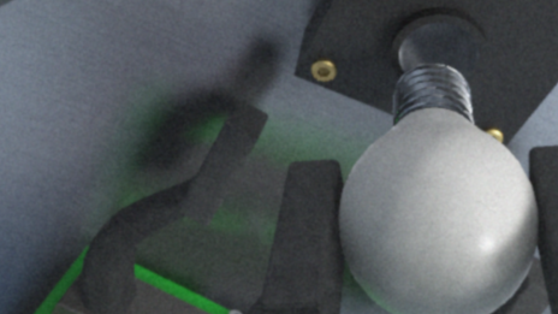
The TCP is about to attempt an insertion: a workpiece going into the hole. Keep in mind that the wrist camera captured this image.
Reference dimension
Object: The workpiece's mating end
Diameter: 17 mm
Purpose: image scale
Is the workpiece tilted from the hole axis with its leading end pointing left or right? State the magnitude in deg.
0 degrees

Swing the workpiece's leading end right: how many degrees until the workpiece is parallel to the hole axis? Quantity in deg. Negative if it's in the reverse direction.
0

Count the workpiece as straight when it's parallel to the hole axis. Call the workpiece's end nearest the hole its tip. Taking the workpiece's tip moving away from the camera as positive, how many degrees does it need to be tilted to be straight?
-3°

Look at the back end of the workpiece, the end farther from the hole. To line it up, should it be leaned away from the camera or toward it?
Away

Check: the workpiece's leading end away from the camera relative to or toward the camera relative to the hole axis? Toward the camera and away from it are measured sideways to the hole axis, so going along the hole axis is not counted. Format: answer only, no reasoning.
Away

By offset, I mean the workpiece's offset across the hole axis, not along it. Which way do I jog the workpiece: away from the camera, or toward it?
toward

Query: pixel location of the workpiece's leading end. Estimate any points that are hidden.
(431, 92)

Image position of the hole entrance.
(439, 56)

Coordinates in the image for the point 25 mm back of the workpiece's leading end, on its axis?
(435, 169)

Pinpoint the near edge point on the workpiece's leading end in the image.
(429, 63)

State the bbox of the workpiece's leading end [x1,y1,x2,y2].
[396, 63, 466, 120]

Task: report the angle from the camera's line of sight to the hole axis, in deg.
35

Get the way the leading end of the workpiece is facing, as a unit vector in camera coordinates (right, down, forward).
[0.03, -0.51, 0.86]

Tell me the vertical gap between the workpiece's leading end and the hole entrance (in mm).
6

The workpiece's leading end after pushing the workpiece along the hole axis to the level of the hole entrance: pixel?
(430, 76)
